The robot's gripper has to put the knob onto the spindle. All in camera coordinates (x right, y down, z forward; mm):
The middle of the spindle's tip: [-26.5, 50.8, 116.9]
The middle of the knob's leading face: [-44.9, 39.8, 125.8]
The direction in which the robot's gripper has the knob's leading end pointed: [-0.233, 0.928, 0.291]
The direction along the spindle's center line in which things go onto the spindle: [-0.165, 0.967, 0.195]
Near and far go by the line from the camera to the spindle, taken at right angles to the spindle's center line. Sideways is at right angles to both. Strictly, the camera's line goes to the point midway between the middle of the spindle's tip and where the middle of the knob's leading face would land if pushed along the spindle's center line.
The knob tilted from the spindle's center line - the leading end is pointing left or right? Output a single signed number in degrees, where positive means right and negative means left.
-2.7
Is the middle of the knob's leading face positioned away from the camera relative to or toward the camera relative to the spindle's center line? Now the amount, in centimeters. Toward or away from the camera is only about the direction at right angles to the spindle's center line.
Away, 1.49 cm
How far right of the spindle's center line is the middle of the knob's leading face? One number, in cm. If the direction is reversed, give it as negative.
-1.69
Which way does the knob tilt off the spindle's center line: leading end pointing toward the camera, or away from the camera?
Away
